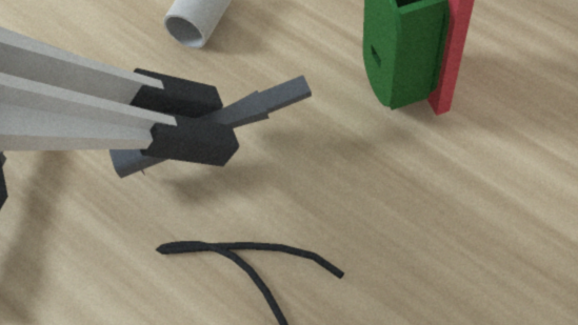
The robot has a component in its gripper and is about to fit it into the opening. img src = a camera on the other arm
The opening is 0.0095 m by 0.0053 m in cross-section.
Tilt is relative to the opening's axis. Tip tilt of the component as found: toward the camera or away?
As found, the tip is tilted 5° toward the camera.
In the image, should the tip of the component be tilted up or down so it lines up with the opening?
down
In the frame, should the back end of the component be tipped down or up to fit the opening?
up
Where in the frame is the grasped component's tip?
[307, 86]
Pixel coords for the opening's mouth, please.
[375, 56]
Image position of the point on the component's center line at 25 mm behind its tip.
[245, 111]
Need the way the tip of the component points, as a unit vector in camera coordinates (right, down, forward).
[0.92, -0.38, 0.06]
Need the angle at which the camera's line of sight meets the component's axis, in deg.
84
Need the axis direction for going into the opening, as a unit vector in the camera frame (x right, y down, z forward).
[0.93, -0.33, 0.15]
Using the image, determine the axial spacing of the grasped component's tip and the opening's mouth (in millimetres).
28.5
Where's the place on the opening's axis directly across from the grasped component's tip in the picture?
[305, 79]
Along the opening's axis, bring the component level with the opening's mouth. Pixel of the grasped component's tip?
[378, 63]
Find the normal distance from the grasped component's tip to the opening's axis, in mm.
2.6
